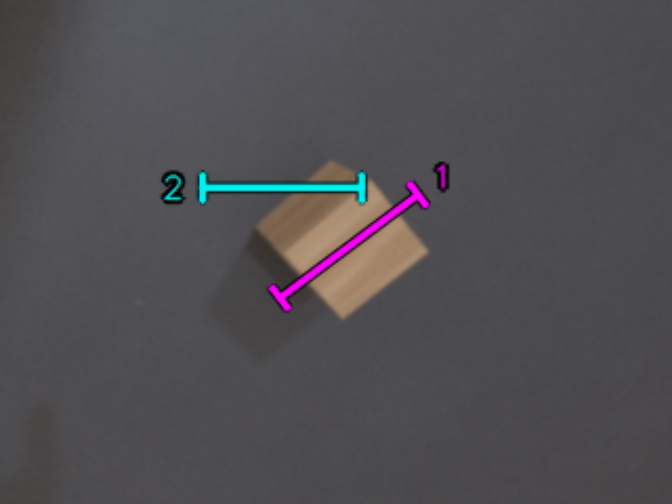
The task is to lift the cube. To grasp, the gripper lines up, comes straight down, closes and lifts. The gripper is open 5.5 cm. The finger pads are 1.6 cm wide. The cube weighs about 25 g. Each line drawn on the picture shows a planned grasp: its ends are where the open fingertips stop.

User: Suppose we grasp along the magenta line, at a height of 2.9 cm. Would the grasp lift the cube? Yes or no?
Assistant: Yes
